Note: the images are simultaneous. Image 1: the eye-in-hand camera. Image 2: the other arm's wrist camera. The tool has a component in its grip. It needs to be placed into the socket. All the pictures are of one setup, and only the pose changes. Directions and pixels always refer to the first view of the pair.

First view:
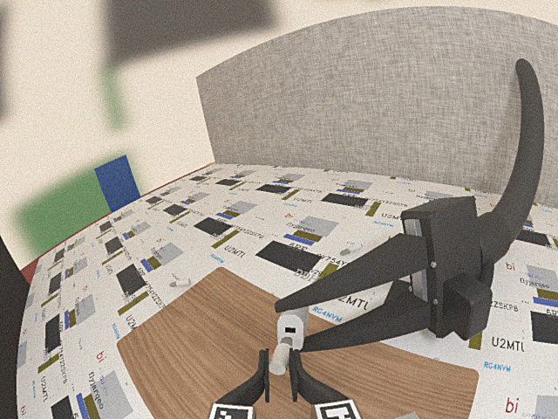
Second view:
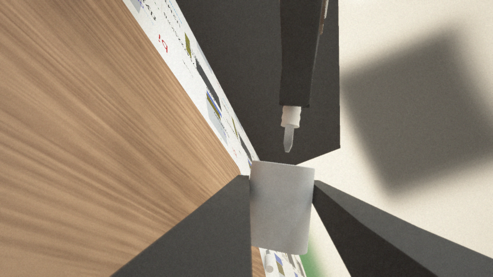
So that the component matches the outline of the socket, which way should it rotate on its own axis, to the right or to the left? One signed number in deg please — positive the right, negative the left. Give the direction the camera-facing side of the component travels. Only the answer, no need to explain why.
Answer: -0.5
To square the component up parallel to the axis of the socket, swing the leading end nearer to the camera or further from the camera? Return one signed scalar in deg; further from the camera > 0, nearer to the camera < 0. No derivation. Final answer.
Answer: 0.0
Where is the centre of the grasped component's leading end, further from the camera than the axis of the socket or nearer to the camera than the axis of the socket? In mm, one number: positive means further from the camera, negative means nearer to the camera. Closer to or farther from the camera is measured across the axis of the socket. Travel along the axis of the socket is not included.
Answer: 2.3
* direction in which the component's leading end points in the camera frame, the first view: [0.22, 0.00, 0.98]

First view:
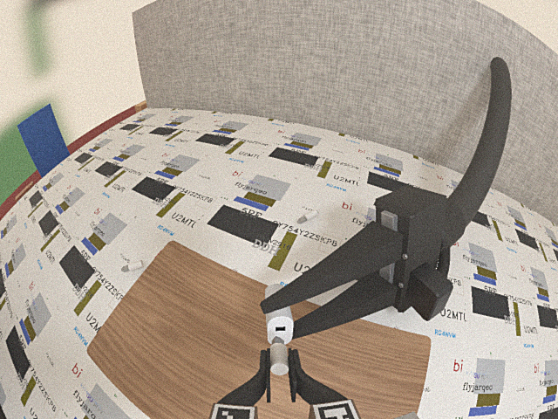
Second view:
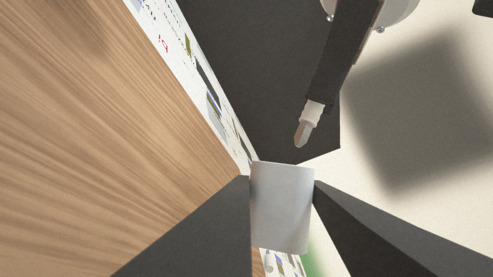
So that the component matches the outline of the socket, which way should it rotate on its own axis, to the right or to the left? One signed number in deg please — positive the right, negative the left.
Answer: -30.4
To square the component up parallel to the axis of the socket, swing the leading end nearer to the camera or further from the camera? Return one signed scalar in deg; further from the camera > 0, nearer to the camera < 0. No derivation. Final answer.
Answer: -16.9
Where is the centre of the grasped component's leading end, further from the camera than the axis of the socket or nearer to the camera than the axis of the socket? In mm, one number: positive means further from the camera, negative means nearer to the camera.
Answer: -2.9
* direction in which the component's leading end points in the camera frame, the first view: [-0.04, 0.01, 1.00]
